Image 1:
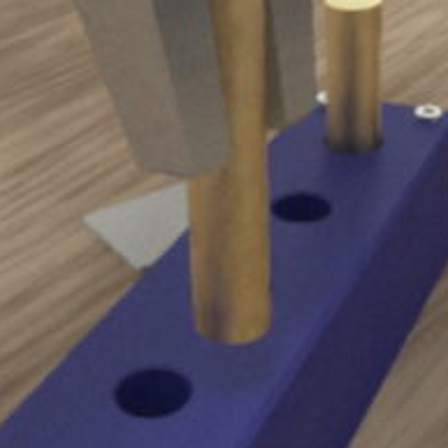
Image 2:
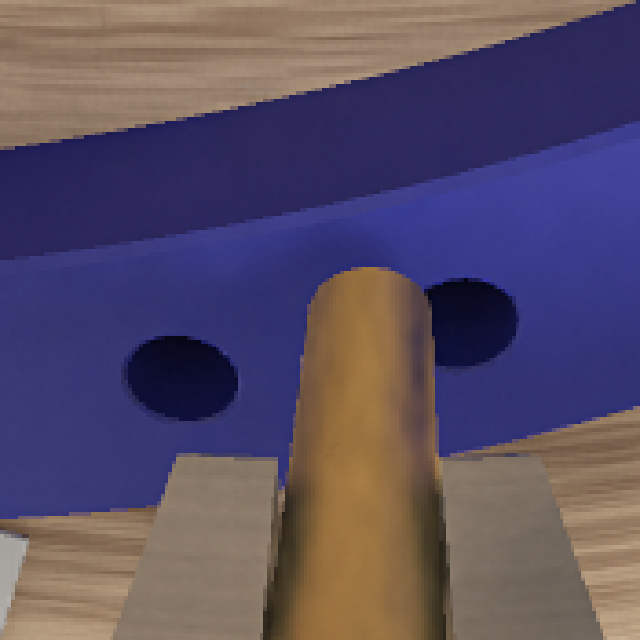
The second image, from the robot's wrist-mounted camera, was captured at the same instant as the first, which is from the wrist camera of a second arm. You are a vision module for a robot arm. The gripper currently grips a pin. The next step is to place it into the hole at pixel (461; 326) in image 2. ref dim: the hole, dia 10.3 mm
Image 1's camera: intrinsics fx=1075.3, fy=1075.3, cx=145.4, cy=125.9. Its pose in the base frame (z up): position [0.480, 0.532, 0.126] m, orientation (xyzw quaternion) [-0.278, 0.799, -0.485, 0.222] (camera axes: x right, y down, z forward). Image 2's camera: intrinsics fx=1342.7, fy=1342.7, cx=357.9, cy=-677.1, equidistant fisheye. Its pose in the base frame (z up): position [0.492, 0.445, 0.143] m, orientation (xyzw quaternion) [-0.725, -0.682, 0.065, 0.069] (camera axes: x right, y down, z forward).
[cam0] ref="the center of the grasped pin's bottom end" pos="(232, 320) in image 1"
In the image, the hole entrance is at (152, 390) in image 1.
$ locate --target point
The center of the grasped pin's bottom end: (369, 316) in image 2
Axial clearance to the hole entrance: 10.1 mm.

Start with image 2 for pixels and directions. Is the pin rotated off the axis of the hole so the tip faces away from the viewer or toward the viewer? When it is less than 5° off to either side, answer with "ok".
ok

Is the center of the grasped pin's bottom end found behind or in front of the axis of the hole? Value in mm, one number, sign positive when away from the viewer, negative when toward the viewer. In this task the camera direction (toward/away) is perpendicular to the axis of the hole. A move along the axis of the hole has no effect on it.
-8

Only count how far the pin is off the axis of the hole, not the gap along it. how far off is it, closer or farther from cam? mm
closer, 8 mm

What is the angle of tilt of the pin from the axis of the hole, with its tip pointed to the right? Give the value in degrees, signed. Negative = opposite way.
1

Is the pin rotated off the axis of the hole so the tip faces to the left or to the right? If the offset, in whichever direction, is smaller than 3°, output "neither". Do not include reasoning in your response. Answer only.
neither

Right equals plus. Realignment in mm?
8 mm
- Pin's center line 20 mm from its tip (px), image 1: (227, 185)
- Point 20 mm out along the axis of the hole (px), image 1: (139, 264)
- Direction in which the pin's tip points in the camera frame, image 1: [0.07, 0.91, 0.42]
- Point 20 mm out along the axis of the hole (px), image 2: (479, 449)
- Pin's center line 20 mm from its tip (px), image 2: (364, 453)
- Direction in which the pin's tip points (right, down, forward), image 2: [0.03, 0.19, 0.98]
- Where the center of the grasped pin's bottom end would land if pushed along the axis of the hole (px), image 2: (368, 260)
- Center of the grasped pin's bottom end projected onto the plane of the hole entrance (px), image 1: (235, 382)

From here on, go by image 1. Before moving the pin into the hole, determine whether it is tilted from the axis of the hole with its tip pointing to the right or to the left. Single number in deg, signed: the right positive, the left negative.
-1
